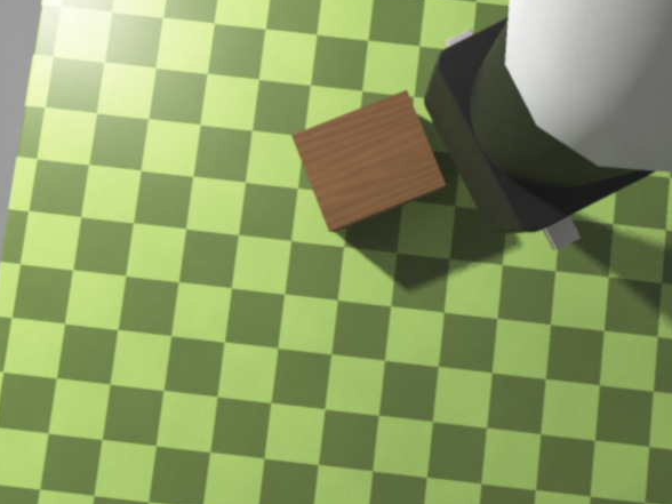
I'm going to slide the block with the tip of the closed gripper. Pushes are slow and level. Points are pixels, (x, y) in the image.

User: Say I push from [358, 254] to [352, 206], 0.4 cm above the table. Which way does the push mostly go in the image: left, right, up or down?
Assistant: up

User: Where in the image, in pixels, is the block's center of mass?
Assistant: [368, 164]

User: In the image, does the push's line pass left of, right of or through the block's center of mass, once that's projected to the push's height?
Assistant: Left of it

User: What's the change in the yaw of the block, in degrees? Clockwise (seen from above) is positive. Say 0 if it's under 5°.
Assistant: 14
